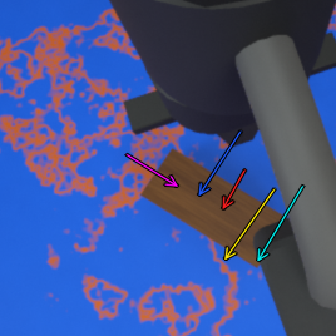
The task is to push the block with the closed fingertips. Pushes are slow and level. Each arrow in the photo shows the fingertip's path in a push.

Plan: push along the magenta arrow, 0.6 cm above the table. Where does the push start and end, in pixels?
From (126, 154) to (176, 185)

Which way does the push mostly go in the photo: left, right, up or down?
right

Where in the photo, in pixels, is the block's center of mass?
(215, 208)

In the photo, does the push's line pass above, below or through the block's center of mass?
Through it

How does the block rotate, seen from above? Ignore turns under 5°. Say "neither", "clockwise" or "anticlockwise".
neither
